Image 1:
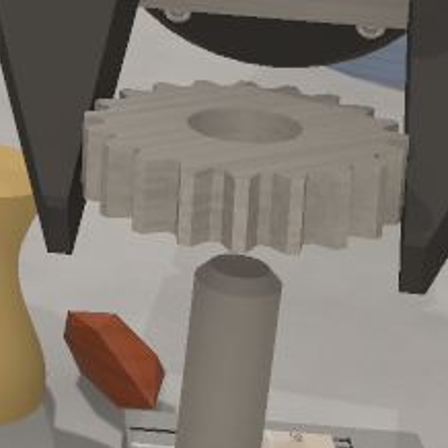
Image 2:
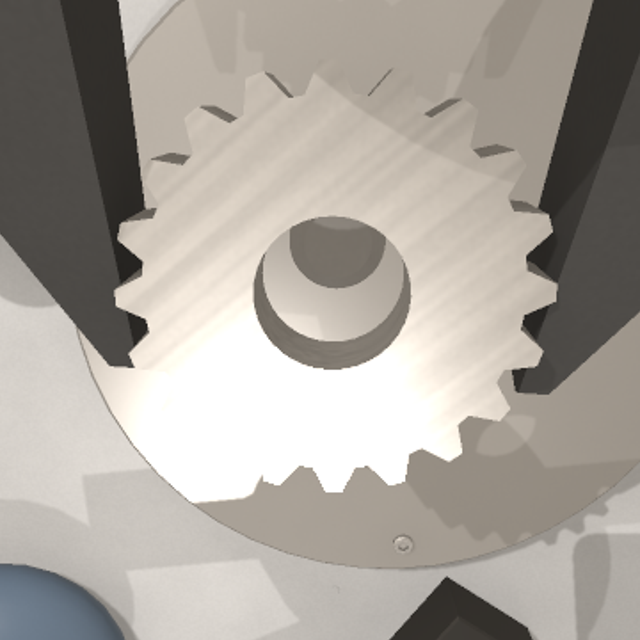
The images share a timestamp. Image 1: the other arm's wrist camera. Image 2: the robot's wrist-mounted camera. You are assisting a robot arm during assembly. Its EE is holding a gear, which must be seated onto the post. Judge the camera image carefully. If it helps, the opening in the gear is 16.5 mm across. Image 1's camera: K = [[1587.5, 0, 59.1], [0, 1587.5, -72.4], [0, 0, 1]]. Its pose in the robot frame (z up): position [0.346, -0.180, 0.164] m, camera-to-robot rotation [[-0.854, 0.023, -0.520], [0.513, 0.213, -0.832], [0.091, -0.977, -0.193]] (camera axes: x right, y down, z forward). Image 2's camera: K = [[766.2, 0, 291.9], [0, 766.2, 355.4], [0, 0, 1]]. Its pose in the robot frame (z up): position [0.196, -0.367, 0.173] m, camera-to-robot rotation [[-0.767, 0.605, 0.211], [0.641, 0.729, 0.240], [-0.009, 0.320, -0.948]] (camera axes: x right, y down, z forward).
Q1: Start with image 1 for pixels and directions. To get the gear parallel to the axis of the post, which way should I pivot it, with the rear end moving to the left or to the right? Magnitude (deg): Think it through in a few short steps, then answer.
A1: Leading end at [240, 192]
10 mm back along its center line: [244, 126]
If it were straight, that would be at [248, 126]
The difference has a component of 3.9 px to the left
At about 7.06 px/mm, that's 3.9 / 7.06 = 0.6 mm
Its rear end leans asin(0.6 / 10) = 3° that way, so its leading end points to the right
Final answer: 3 deg right

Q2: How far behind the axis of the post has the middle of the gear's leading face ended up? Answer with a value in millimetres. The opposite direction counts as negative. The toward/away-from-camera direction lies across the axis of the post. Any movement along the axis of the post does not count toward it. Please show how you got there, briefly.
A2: Leading end at [240, 192], post at [239, 266]
Gap along the axis ≈ 11.7 mm
Pushed straight on, it lands at [231, 268]
Its miss has a component of 3.8 px toward the viewer
Scale that way ≈ 2.66 px/mm
Offset = 3.8 / 2.66 = 1.4 mm
Final answer: -1.4

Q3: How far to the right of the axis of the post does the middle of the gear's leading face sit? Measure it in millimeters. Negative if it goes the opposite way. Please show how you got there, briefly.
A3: Leading end at [240, 192], post at [239, 266]
Gap along the axis ≈ 11.7 mm
Pushed straight on, it lands at [231, 268]
Its miss has a component of 8.0 px to the left
Scale that way ≈ 6.92 px/mm
Offset = 8.0 / 6.92 = 1.2 mm
Final answer: -1.2
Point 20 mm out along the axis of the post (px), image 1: [255, 135]
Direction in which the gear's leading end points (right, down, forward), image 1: [-0.04, 0.98, 0.18]
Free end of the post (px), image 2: [338, 244]
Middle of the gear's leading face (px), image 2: [332, 274]
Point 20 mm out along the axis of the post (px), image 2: [347, 278]
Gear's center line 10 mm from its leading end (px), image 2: [331, 295]
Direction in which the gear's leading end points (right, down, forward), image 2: [0.06, -0.32, 0.95]
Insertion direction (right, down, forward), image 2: [0.01, -0.32, 0.95]
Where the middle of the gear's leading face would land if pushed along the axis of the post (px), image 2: [329, 254]
